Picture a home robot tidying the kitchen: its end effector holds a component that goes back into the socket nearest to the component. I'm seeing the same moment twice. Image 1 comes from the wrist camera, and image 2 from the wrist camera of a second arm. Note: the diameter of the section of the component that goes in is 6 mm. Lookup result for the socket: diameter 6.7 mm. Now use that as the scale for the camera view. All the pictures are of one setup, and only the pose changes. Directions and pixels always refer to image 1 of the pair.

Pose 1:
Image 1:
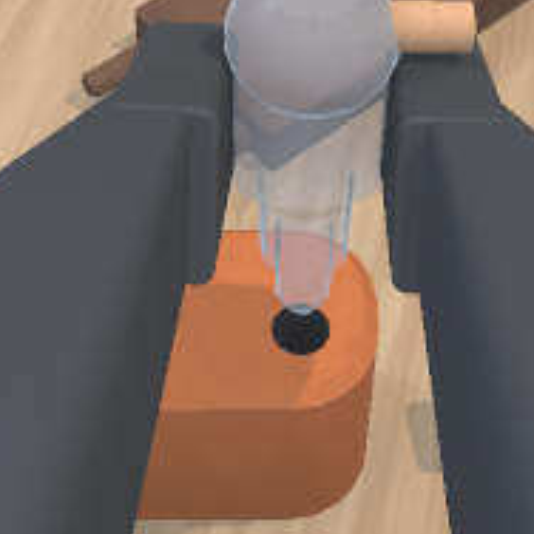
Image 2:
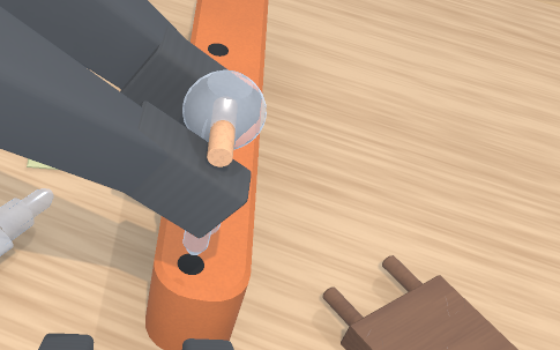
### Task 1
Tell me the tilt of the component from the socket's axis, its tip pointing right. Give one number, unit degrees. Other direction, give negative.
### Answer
0.0
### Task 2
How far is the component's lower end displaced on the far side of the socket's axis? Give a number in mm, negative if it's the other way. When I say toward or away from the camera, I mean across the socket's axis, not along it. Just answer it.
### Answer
0.0
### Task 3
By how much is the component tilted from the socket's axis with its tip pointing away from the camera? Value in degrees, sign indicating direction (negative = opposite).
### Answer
0.0
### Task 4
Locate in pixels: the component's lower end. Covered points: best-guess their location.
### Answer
[301, 302]

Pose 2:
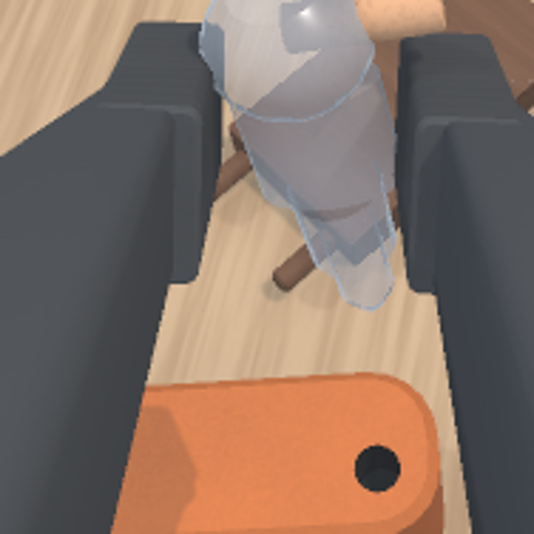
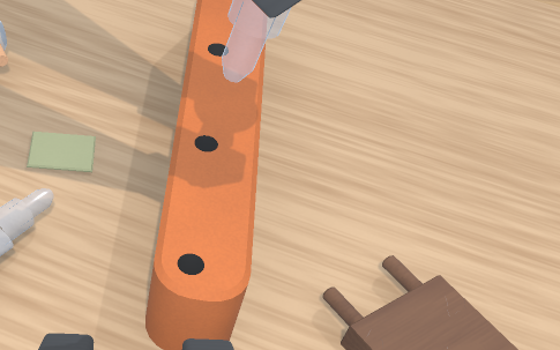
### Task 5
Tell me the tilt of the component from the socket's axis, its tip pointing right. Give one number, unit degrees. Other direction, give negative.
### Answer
4.8
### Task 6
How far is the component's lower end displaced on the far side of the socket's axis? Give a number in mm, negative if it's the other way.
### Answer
-0.5
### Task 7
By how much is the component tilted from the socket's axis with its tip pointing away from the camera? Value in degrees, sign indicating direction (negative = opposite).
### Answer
-10.0
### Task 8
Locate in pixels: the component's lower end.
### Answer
[371, 298]

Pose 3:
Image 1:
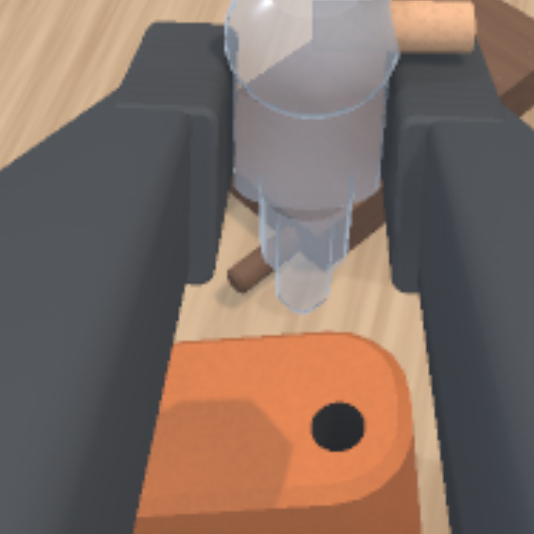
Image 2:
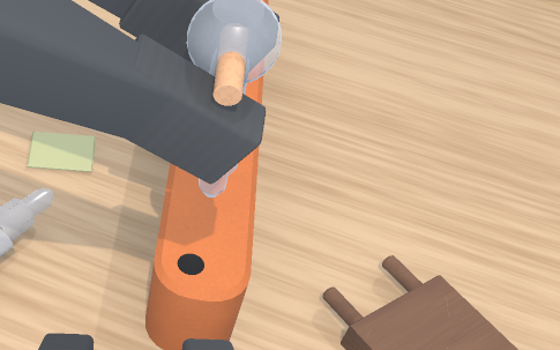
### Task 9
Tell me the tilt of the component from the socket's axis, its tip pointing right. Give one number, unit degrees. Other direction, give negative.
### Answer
-6.5
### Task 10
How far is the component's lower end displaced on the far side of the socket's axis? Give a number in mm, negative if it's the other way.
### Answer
1.3
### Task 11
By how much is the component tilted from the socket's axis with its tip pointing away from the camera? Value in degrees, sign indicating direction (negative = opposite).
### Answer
3.9
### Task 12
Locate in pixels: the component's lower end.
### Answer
[301, 302]

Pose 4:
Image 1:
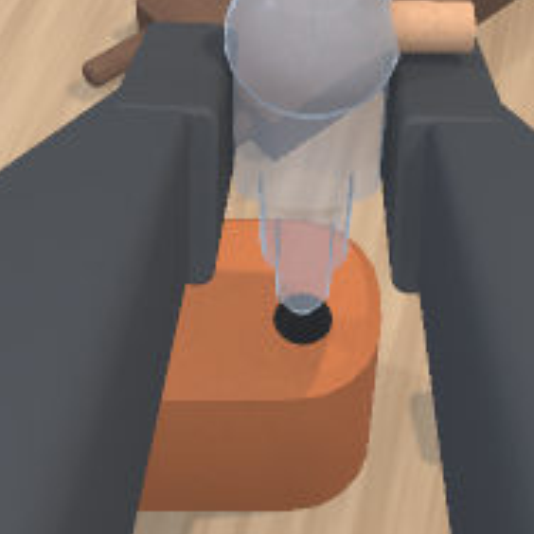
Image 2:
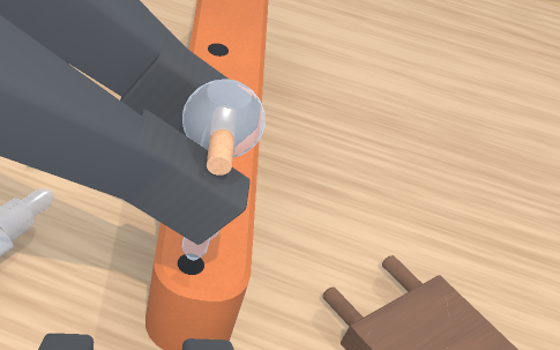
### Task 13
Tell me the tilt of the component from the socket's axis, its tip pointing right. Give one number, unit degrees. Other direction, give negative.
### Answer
-0.2
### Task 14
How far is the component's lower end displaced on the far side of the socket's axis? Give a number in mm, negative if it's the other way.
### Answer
0.0
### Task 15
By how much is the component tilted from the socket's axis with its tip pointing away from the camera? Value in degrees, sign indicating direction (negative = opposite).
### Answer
-0.3
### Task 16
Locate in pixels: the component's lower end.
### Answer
[301, 302]
